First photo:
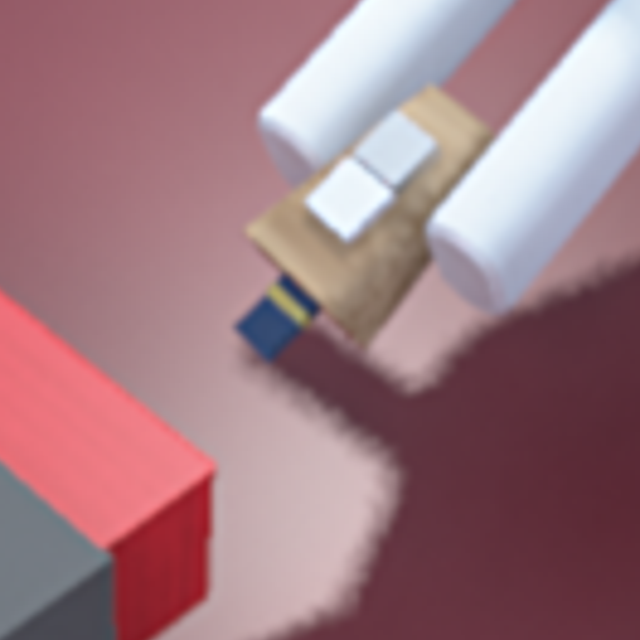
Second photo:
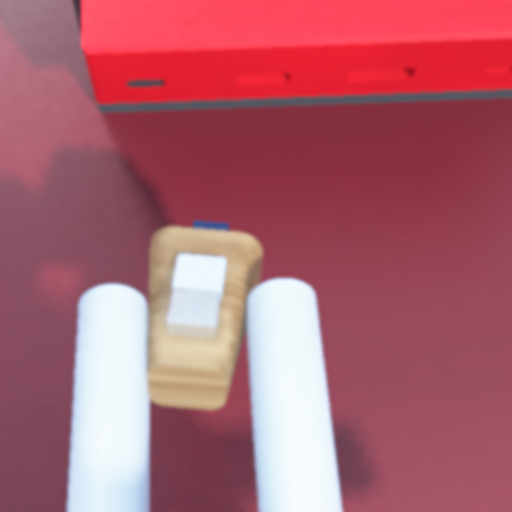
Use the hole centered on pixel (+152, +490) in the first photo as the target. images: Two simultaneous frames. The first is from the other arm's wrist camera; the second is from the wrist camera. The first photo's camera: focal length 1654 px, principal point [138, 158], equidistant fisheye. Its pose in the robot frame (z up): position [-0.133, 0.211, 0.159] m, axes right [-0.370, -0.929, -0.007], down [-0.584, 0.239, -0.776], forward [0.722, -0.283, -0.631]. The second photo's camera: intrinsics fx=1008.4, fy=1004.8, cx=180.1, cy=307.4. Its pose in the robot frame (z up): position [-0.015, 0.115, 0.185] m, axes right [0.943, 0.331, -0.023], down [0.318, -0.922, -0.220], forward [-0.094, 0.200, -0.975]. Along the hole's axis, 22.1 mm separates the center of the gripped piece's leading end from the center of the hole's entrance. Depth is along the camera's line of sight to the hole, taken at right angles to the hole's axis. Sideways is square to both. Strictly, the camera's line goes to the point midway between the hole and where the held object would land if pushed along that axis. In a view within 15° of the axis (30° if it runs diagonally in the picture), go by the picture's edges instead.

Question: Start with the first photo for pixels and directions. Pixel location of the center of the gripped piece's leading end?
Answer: [249, 345]
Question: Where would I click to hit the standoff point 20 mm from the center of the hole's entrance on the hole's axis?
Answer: [304, 379]
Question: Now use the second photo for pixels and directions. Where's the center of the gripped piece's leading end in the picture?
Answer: [211, 226]
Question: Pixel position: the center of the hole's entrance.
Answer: [145, 83]
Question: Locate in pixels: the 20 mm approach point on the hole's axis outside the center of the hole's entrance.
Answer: [148, 208]
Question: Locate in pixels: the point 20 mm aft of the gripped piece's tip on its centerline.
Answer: [196, 322]
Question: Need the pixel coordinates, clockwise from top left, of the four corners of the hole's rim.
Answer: [126, 80], [164, 79], [165, 86], [127, 87]
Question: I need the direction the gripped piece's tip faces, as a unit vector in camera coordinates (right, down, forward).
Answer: [0.12, -0.71, 0.69]
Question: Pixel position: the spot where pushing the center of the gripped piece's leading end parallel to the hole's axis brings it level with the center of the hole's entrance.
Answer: [206, 91]
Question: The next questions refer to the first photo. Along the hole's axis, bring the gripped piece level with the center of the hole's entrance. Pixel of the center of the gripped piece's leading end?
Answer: [85, 459]
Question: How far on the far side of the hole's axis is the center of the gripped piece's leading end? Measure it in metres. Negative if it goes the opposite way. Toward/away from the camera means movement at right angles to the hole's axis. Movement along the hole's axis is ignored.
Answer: 0.008
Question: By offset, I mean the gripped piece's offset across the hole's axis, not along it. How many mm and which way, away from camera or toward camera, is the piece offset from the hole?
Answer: 8 mm away from the camera.
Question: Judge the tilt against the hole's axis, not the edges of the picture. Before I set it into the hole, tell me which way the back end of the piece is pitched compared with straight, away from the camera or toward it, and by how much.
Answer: Toward the camera by 31.4°
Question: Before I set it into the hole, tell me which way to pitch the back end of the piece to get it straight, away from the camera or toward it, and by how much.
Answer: Away from the camera by 31.4°
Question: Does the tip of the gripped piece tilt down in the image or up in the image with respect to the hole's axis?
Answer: down
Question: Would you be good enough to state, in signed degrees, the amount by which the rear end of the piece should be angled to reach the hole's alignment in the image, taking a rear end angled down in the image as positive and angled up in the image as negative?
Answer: +9.5°
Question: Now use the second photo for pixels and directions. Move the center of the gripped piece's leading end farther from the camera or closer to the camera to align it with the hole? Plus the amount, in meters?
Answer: 0.004 m closer
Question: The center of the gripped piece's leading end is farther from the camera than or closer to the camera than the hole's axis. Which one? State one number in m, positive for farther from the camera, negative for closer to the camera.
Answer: 0.004
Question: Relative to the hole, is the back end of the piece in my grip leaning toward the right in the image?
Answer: No
